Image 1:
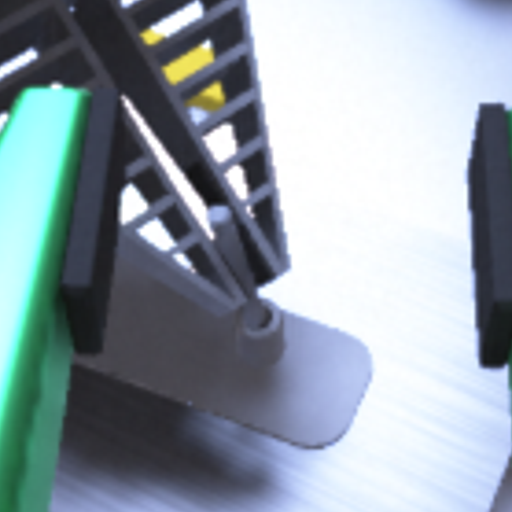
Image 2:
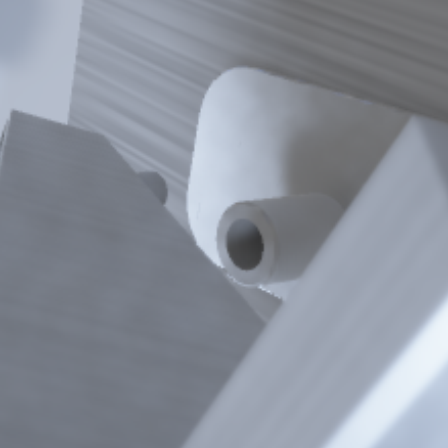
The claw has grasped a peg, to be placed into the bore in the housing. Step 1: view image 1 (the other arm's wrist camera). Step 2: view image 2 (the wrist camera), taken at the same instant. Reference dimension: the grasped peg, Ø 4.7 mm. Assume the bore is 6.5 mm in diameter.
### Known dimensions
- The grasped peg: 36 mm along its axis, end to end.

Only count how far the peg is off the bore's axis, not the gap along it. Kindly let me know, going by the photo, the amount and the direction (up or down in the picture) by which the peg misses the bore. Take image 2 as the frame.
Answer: Up, 7.8 mm

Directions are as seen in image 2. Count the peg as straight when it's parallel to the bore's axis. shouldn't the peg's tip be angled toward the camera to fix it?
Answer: yes

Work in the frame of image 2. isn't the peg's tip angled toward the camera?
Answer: no
